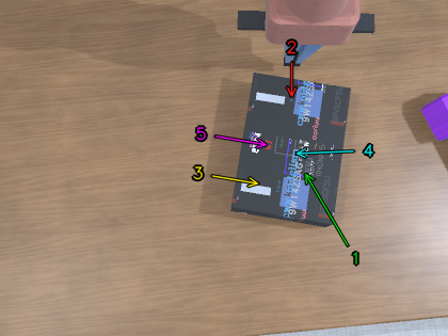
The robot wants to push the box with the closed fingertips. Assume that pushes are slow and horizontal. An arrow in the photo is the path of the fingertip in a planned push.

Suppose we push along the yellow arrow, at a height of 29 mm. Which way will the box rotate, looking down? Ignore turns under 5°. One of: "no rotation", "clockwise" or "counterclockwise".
counterclockwise

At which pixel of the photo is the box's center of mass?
(289, 150)

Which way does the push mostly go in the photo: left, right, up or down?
right

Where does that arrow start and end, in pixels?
From (212, 175) to (257, 183)
